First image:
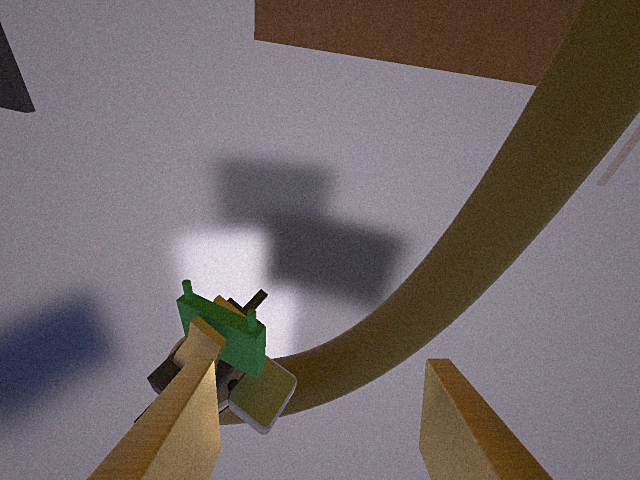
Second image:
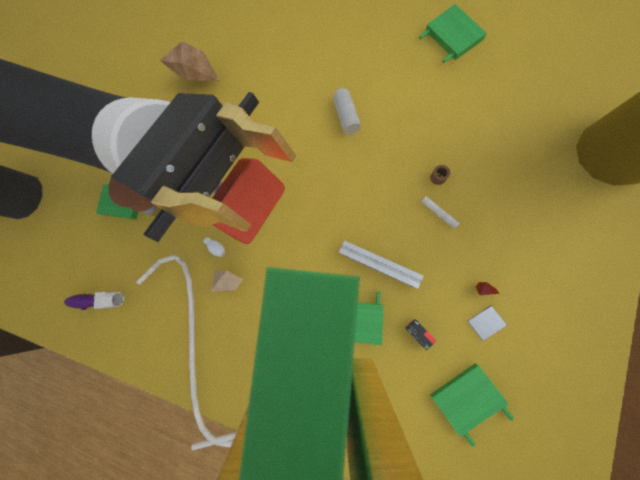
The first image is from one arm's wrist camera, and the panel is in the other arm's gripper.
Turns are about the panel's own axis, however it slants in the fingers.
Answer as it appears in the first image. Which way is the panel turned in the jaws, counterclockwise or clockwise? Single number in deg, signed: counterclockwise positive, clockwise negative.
6

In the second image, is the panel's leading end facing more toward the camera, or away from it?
away

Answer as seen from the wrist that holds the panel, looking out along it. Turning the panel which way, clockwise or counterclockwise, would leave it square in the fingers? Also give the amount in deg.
6 deg counterclockwise
